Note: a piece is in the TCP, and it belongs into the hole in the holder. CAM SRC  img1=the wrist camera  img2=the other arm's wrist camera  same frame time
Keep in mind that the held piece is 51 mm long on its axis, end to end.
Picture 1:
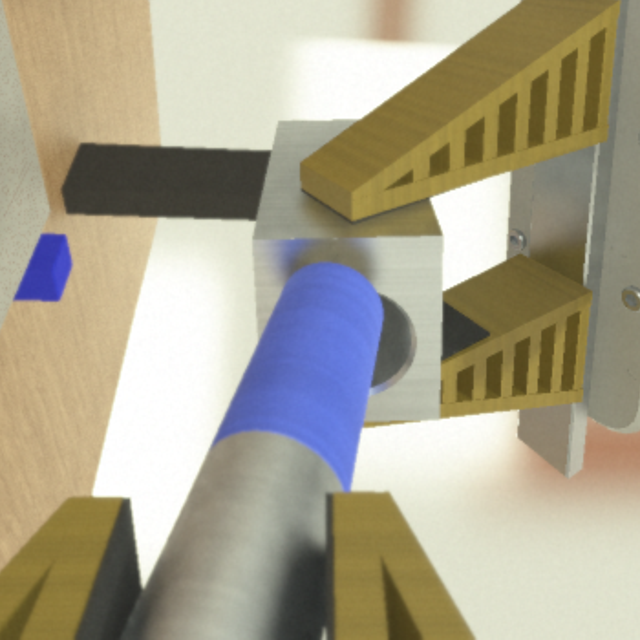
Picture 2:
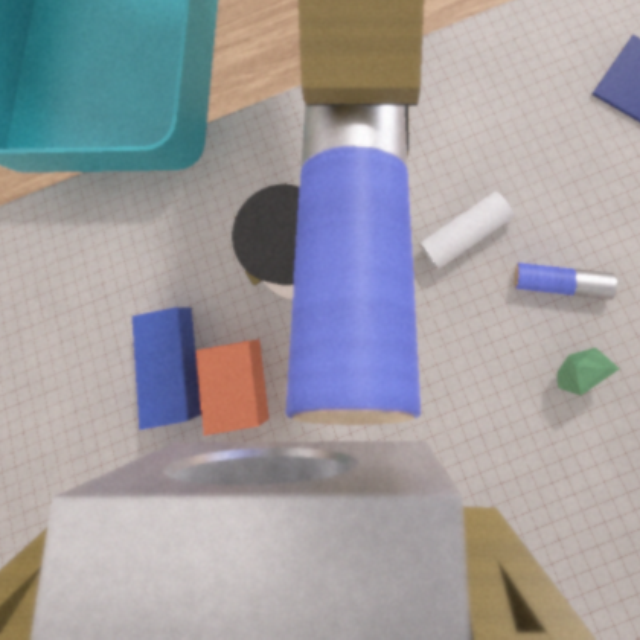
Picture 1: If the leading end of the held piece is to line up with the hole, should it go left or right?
right
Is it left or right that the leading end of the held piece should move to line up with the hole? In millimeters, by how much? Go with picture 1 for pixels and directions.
right, 3 mm
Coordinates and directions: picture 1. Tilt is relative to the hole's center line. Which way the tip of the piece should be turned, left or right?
It should be turned to the left.
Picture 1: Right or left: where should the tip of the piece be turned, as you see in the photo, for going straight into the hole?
left
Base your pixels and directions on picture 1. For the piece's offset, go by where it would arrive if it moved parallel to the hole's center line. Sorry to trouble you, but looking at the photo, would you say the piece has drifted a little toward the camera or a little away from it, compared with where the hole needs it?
toward
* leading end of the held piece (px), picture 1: (331, 307)
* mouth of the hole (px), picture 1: (353, 344)
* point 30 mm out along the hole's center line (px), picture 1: (366, 537)
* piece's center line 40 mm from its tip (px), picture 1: (235, 605)
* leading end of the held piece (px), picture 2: (353, 418)
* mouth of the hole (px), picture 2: (263, 463)
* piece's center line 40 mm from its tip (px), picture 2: (354, 113)
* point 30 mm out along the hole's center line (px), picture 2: (276, 174)
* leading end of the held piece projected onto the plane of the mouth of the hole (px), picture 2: (353, 457)
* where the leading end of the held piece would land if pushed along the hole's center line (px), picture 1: (331, 292)
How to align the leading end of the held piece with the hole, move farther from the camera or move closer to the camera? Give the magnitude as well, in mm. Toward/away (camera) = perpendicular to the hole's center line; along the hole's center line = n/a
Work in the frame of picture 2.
closer, 2 mm
